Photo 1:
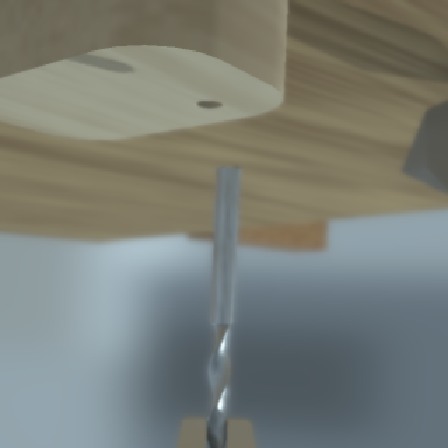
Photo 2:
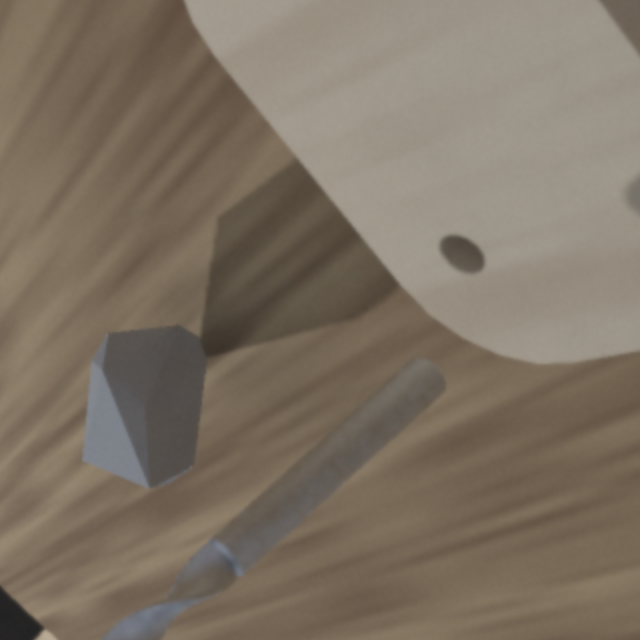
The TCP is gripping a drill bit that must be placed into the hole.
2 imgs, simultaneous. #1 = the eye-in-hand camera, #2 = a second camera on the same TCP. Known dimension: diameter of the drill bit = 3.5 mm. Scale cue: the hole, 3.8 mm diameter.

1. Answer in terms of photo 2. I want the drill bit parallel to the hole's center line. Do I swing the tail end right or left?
right
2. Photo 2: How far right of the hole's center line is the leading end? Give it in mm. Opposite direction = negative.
3.9
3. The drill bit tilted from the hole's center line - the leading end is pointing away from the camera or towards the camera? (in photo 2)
towards
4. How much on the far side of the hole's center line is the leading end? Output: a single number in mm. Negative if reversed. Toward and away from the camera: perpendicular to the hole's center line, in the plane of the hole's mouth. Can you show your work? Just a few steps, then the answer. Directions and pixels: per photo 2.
Photo 2: leading end at (430,373), hole at (462,254)
Photo 1: leading end at (228,166), hole at (208,104)
Let g be the gap along the axis, d the offset away from photo 2's camera, and s the offset to the right in photo 2
s ≈ 3.9 mm
In photo 2 it looks 8.2 mm out along the axis: 0.81 g + 0.59 d - 0.01 s = 8.2
In photo 1 it looks 3.1 mm across the axis (right is positive): 0.88 d + 0.48 s = 3.1
Solving: g = 9.2 mm, d = 1.4 mm
Answer: 1.4
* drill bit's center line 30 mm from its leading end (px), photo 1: (218,375)
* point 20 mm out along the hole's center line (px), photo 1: (202,244)
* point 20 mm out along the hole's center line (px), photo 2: (313,430)
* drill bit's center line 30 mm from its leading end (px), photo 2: (147,627)
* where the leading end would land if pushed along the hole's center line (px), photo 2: (496,293)
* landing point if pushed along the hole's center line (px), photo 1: (231,99)
